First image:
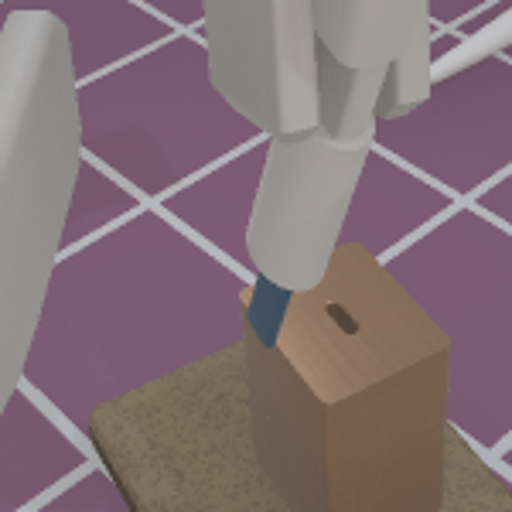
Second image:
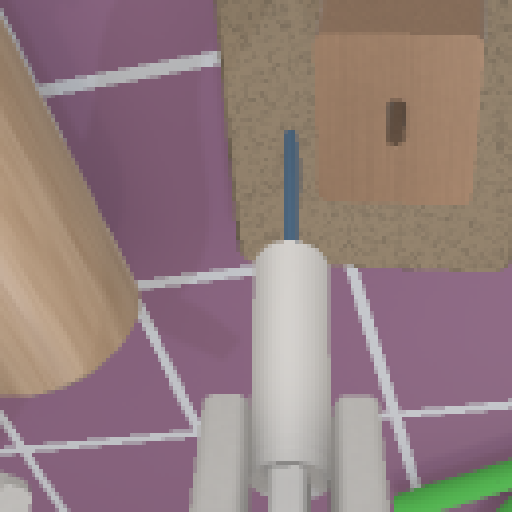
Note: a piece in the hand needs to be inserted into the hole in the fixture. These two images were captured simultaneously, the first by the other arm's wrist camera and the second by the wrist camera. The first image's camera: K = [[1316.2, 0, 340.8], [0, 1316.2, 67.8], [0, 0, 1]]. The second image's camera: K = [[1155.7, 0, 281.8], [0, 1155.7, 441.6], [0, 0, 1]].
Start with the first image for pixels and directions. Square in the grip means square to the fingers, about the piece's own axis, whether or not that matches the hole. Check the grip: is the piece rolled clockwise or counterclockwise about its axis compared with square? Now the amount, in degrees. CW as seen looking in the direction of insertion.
counterclockwise, 5°
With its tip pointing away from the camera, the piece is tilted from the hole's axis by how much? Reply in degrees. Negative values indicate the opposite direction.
+13
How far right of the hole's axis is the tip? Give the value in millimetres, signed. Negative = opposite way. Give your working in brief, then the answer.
Tip at (260, 329), hole at (342, 317)
Gap along the axis ≈ 3.7 mm
Pushed straight in, it lands at (262, 354)
Its miss has a component of 81.7 px left
Scale that way ≈ 9.46 px/mm
Offset = 81.7 / 9.46 = 8.6 mm
=> -8.6
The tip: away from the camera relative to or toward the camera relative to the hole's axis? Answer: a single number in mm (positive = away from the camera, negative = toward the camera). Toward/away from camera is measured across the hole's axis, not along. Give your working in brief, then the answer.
The first image: tip at (260, 329), hole at (342, 317)
The second image: tip at (292, 144), hole at (396, 124)
Let g be the gap along the axis, d the offset away from the first image's camera, and s the offset to the right in the first image
s ≈ -8.6 mm
In the first image it looks -1.0 mm out along the axis: 0.7 g + 0.72 d + 0.03 s = -1.0
In the second image it looks 2.5 mm out along the axis: 0.57 g - 0.75 d + 0.35 s = 2.5
Solving: g = 3.6 mm, d = -4.6 mm
=> -4.6
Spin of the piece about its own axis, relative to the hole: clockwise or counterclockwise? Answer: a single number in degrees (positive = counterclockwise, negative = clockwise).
+2
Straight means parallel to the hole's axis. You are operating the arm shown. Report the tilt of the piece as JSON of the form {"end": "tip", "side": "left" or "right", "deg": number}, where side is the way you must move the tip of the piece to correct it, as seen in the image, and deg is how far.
{"end": "tip", "side": "right", "deg": 13}
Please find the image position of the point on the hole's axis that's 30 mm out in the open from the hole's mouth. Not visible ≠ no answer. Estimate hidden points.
(336, 91)
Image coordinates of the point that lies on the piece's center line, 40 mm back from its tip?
(343, 68)
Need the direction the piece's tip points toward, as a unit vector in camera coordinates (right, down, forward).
[-0.21, 0.67, 0.71]
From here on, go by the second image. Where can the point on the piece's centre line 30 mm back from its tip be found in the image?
(290, 427)
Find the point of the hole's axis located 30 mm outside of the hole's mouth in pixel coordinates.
(376, 340)
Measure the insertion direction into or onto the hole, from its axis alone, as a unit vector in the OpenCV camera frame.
[0.12, -0.76, 0.64]
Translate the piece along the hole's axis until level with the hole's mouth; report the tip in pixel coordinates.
(296, 121)
